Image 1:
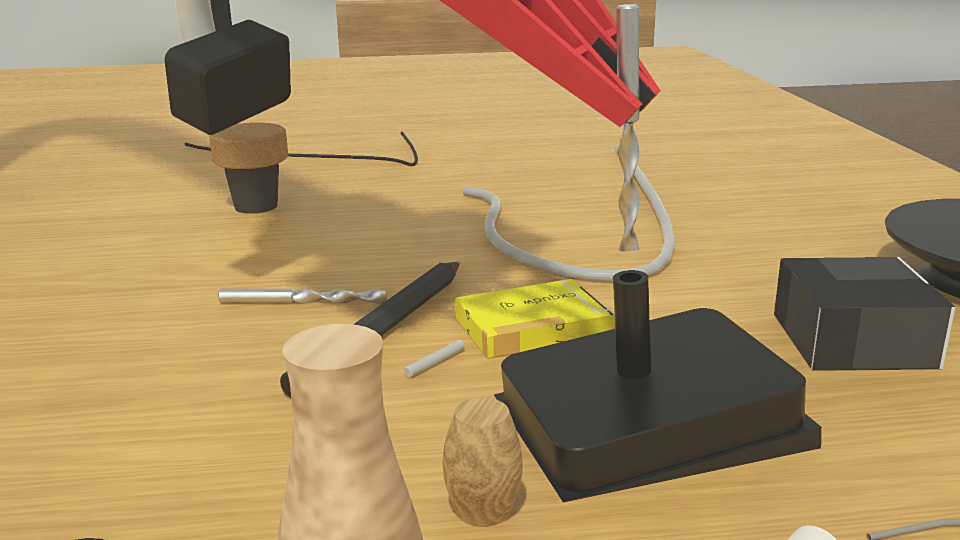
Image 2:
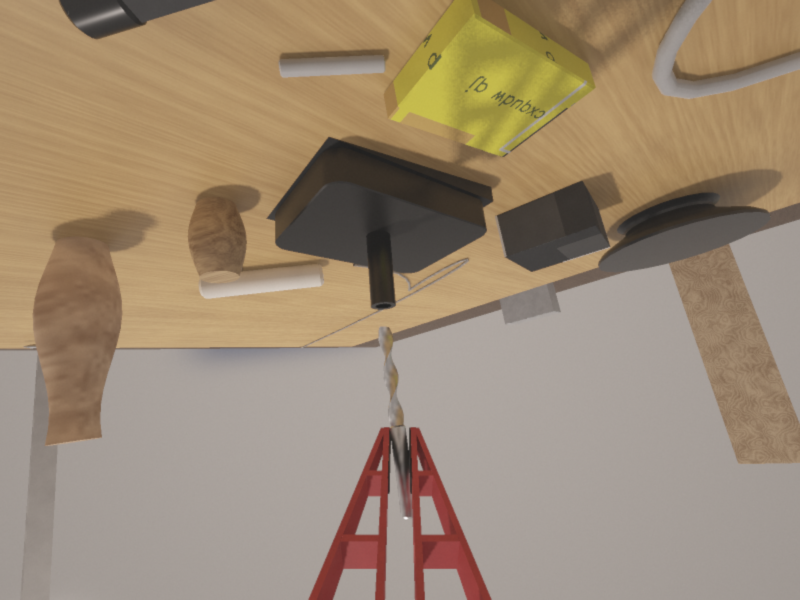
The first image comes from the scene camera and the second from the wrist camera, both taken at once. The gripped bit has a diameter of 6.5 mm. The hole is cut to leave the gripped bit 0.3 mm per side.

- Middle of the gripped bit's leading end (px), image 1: [629, 249]
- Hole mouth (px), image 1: [630, 277]
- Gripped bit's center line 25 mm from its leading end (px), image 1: [628, 173]
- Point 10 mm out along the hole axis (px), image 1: [629, 249]
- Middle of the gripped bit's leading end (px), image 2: [384, 327]
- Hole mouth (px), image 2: [383, 306]
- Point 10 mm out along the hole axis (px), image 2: [385, 327]
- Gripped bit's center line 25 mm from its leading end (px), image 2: [392, 384]
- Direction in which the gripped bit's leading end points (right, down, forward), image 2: [-0.14, -0.94, 0.30]
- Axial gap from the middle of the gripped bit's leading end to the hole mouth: 9.8 mm
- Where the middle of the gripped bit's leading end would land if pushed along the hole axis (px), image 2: [382, 306]
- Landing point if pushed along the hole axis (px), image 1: [630, 277]
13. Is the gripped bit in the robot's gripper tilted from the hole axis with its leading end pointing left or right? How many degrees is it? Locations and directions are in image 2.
3.2 deg left
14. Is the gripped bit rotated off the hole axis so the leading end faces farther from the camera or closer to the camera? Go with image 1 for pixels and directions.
Closer
